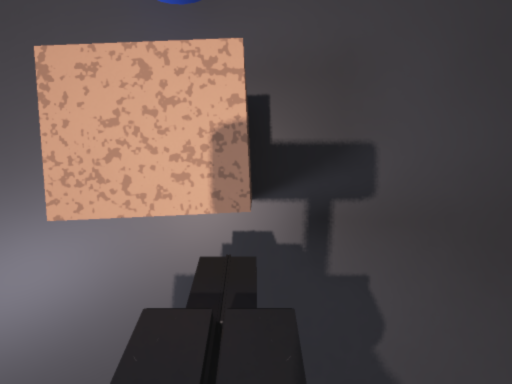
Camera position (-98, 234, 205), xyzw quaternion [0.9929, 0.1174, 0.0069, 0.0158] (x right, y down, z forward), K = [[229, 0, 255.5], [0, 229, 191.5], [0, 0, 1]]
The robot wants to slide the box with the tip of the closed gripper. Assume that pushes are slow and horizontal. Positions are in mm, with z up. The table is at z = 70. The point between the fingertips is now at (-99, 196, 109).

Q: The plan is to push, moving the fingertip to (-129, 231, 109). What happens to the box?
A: It slides along with almost no turn.
